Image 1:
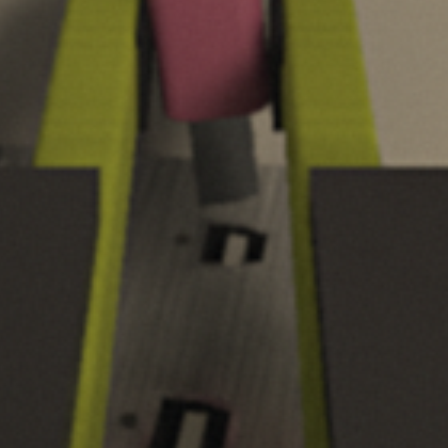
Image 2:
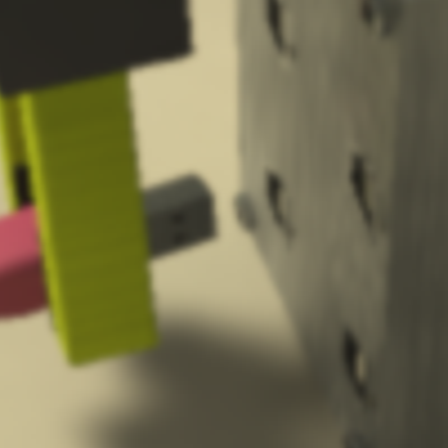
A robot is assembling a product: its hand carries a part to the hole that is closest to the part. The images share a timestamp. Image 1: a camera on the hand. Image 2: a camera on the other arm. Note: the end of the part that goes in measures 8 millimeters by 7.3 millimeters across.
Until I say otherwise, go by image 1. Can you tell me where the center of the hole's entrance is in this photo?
(234, 245)
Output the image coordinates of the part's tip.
(229, 187)
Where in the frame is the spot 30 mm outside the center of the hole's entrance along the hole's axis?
(235, 30)
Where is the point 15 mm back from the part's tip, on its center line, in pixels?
(215, 76)
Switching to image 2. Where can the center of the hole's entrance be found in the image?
(276, 199)
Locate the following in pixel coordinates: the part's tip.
(206, 201)
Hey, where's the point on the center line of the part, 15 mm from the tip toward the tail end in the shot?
(107, 235)
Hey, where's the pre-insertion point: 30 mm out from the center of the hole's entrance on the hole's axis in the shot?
(72, 248)
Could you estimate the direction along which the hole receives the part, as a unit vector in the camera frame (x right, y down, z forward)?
[0.94, -0.25, 0.24]
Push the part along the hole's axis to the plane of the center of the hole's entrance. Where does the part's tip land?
(276, 184)
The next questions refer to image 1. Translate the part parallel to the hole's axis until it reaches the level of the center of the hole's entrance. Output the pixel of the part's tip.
(229, 260)
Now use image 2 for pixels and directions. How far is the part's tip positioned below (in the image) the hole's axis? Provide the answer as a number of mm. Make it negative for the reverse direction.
-2.1
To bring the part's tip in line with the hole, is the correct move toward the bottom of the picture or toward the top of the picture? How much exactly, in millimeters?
2.1 mm down
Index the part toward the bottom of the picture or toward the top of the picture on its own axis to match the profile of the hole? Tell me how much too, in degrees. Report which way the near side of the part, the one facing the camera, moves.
8.2 degrees down
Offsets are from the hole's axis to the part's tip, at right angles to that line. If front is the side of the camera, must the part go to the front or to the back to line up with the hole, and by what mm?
To the back, 2.5 mm.
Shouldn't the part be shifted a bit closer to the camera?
No
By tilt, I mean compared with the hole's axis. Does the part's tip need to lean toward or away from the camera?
It needs to lean toward the camera.
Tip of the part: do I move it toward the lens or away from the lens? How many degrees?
Toward the lens, 4.2°
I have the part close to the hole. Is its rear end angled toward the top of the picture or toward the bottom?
Bottom
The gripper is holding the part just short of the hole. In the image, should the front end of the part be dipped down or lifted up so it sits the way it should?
down
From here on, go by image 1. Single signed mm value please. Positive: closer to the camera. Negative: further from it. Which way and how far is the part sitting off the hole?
3.2
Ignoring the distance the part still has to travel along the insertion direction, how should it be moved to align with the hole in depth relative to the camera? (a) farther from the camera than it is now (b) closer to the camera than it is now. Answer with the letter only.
a
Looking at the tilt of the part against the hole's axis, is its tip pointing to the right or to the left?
Right
